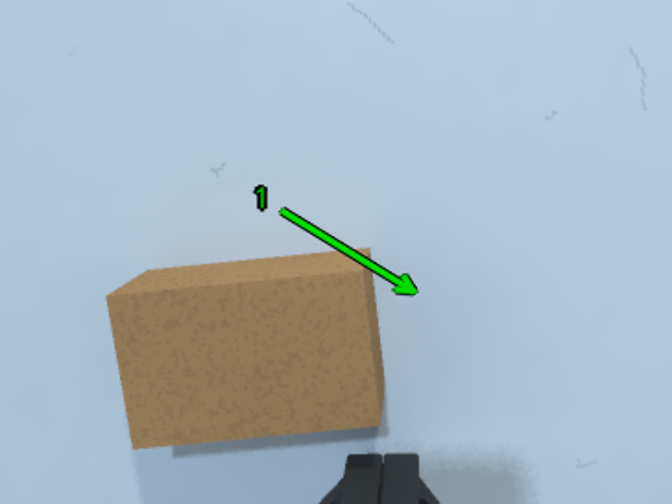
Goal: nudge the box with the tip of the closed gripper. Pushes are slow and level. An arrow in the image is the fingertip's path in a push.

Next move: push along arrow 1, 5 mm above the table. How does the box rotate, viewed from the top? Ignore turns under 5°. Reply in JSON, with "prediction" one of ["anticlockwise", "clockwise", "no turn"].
{"prediction": "clockwise"}

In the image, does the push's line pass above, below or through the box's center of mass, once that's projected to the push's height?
Above it
